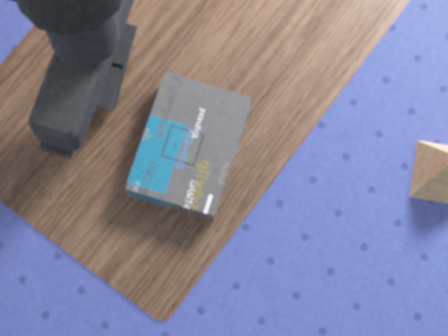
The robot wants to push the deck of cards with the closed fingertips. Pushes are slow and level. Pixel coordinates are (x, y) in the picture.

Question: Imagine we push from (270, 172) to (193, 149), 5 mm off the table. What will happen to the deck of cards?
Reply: It slides along with almost no turn.
